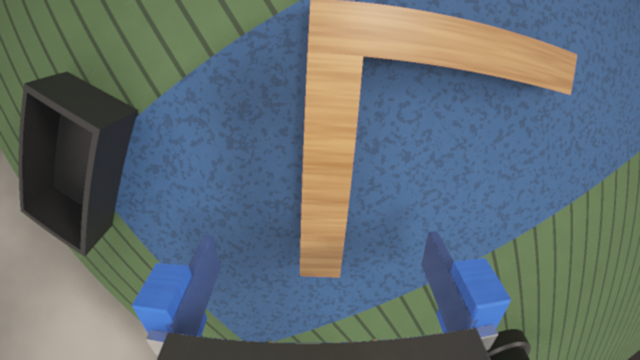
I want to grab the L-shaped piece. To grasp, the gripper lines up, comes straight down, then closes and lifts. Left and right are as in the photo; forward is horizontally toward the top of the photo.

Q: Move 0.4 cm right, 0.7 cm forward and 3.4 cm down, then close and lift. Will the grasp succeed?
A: Yes

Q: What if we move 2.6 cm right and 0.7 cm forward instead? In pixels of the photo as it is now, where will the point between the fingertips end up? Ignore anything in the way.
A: (373, 241)

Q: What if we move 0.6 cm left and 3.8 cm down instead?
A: (310, 212)
